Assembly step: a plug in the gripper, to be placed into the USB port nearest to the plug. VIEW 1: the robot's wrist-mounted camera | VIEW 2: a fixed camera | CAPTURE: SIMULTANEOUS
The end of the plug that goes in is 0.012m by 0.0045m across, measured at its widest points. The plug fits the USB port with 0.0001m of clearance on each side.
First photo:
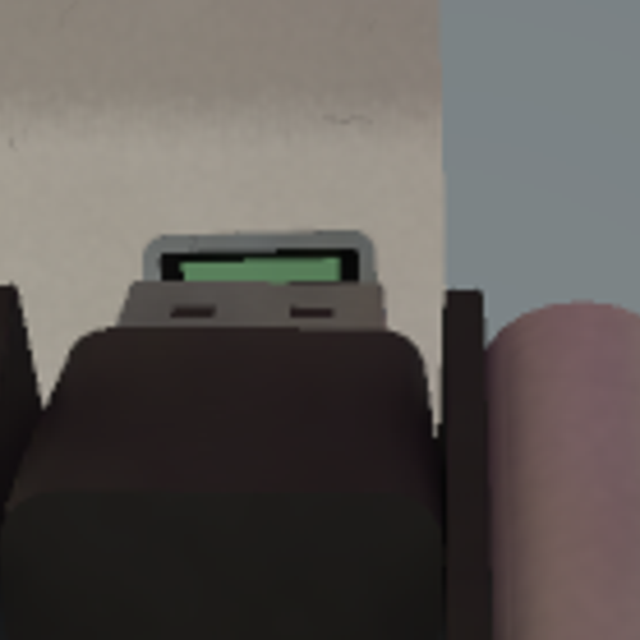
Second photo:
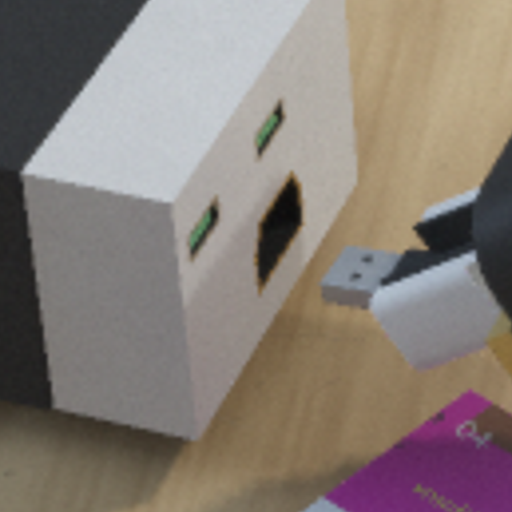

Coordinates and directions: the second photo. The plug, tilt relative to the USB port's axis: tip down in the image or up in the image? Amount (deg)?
down, 2.6°
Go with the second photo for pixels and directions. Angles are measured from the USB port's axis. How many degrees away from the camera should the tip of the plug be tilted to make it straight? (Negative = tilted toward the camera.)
-4.6°
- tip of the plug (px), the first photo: (258, 326)
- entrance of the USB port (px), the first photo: (260, 288)
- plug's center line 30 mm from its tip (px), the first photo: (224, 573)
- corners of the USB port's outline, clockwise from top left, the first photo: (158, 253), (358, 247), (361, 323), (164, 329)
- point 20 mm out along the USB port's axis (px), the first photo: (233, 355)
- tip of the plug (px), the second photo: (334, 273)
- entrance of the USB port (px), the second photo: (203, 228)
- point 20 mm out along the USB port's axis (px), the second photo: (305, 249)
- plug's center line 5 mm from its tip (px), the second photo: (359, 277)
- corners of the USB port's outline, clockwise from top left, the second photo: (216, 198), (218, 218), (191, 259), (189, 238)
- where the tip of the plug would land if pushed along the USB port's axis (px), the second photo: (201, 245)
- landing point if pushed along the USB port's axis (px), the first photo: (288, 244)
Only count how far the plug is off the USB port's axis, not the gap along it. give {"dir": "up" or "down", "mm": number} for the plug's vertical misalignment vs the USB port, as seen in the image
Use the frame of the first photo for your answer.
{"dir": "up", "mm": 2.7}
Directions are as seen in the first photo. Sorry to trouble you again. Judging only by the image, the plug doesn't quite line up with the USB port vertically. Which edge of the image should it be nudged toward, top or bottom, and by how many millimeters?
Bottom, 2.7 mm
